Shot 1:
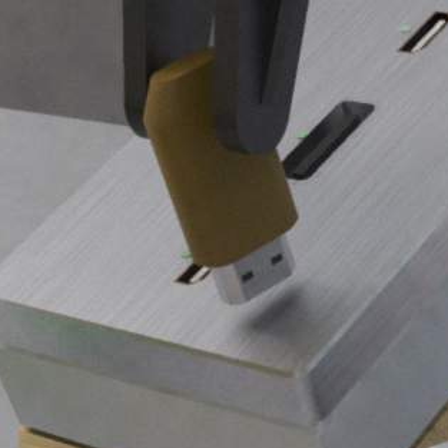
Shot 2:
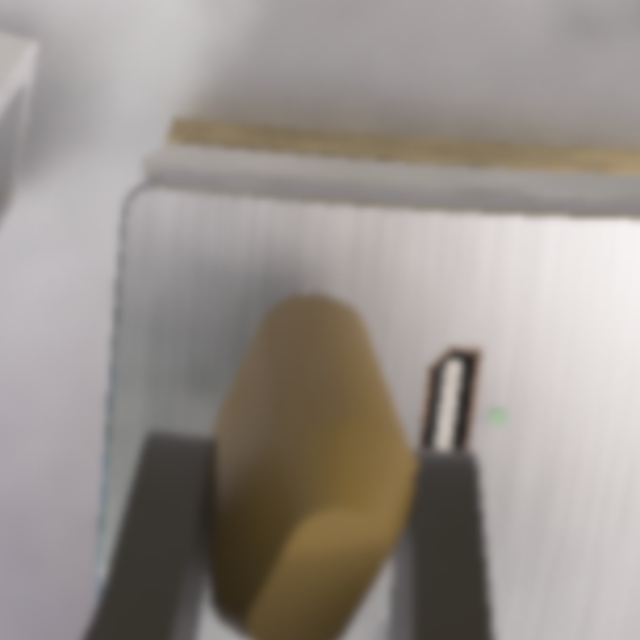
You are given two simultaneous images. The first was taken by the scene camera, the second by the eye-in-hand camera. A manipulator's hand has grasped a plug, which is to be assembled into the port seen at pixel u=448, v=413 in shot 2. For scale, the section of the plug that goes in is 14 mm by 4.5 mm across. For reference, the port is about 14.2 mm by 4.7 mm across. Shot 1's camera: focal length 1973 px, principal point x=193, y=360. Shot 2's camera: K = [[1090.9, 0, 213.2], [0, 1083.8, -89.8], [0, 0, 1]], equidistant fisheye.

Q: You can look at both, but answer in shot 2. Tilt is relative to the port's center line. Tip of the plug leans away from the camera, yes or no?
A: No

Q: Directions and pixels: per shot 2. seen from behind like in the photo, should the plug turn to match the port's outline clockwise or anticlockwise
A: anticlockwise

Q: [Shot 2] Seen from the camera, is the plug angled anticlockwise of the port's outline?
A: No

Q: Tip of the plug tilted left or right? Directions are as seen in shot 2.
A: Left

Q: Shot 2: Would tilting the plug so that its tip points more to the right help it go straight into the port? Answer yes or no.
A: yes

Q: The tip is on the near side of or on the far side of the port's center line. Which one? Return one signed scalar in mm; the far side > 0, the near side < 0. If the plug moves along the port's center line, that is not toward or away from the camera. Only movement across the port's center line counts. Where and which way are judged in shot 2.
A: -9.4

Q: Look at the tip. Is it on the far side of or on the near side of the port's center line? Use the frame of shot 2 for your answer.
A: Near side
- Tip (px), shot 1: x=262, y=286
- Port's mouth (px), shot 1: x=209, y=259
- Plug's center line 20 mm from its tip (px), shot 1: x=227, y=182
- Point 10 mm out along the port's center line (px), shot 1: x=194, y=214
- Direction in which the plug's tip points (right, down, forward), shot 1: [0.30, 0.83, 0.46]
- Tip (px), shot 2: x=283, y=350
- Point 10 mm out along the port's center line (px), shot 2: x=457, y=448
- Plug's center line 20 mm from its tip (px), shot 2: x=297, y=441
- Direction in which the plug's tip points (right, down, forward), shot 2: [0.00, 0.01, 1.00]
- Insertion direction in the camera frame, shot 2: [0.12, 0.12, 0.99]
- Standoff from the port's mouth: 2.9 mm
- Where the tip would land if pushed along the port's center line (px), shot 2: x=284, y=342
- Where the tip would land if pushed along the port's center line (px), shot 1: x=266, y=299

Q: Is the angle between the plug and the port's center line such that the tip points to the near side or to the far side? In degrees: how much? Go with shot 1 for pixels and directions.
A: 9 degrees to the near side

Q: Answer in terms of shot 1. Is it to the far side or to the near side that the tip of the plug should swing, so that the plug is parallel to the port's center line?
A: Far side
